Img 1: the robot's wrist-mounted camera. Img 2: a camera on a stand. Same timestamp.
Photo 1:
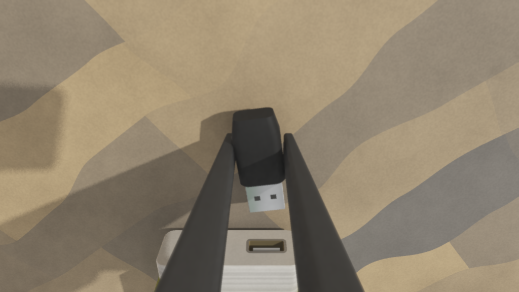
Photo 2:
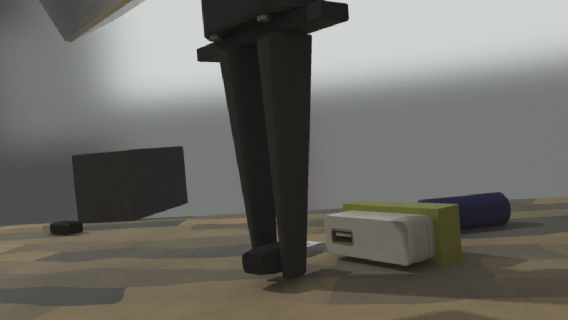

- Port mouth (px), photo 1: (266, 245)
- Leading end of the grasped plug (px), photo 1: (267, 207)
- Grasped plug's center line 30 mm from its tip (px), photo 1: (255, 127)
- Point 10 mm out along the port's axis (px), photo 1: (266, 224)
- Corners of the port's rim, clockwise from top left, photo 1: (248, 240), (283, 240), (284, 251), (248, 251)
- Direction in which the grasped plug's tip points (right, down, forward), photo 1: [0.13, 0.87, 0.47]
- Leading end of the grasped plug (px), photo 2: (313, 246)
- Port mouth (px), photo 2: (342, 236)
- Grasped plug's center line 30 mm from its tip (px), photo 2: (261, 261)
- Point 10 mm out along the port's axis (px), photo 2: (325, 241)
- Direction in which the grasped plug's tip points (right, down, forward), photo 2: [0.71, -0.08, 0.70]
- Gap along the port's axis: 17 mm
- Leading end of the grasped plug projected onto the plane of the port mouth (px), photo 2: (341, 239)
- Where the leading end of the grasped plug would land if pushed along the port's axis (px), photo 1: (266, 243)

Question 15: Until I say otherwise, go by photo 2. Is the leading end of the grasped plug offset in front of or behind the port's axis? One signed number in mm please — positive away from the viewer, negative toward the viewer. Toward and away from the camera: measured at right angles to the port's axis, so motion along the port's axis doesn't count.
0

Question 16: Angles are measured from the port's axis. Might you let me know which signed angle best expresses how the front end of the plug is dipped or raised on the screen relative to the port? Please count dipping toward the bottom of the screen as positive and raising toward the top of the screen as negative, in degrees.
-2°

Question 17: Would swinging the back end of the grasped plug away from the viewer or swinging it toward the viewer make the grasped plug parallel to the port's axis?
Away

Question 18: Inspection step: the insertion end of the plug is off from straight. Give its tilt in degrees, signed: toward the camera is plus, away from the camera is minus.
-7°

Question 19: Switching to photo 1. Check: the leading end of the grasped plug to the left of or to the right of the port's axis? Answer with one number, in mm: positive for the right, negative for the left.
0
